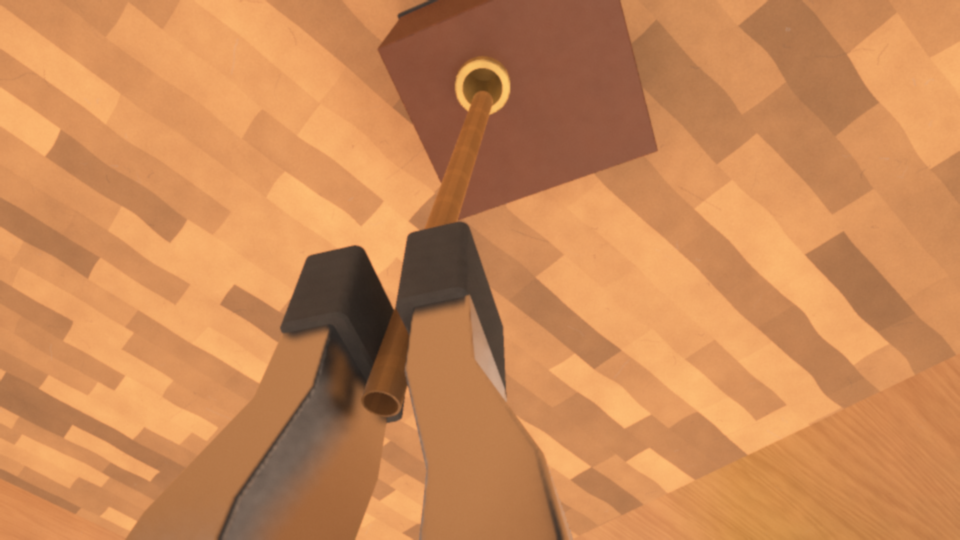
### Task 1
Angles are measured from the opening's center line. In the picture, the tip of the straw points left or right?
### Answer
right
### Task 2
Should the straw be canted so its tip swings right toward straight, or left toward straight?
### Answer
Left
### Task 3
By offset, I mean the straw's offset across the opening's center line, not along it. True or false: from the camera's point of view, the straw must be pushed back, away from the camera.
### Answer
False
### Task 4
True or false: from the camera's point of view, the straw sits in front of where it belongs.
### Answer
False
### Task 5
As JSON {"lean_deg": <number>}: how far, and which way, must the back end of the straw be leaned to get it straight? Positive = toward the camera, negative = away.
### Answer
{"lean_deg": 6}
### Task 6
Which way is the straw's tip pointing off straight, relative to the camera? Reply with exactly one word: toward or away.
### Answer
toward
